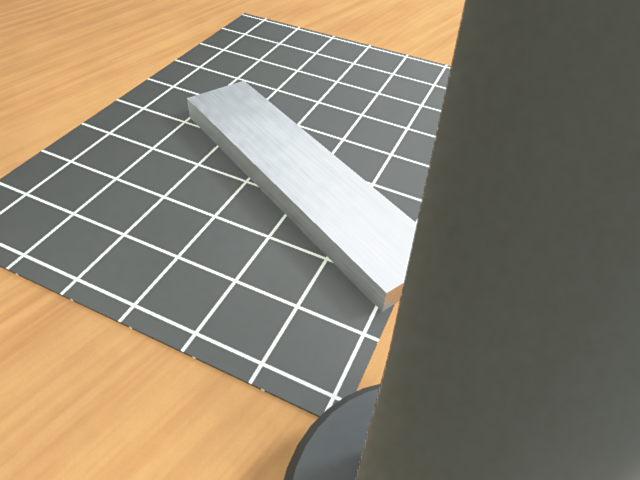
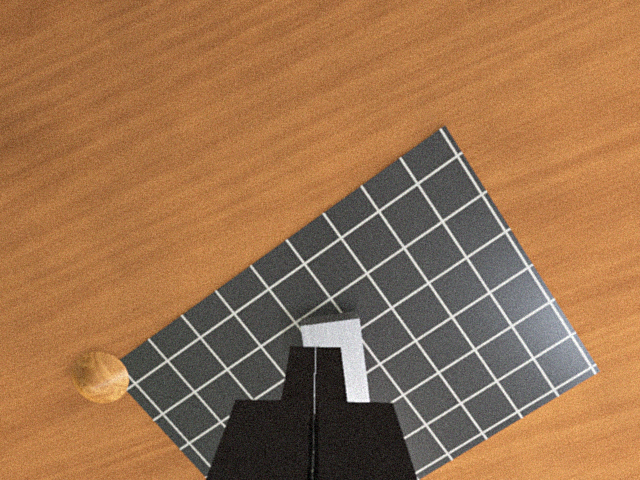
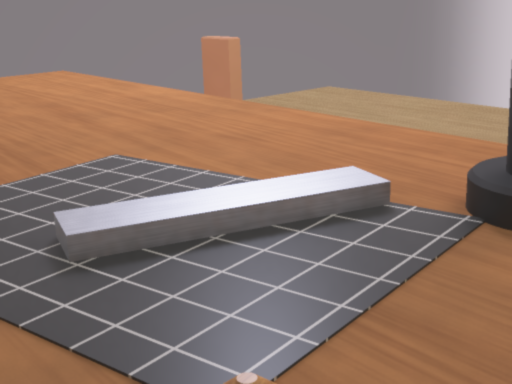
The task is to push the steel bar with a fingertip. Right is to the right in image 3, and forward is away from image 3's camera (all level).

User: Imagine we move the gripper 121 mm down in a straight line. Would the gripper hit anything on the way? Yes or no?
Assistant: Yes
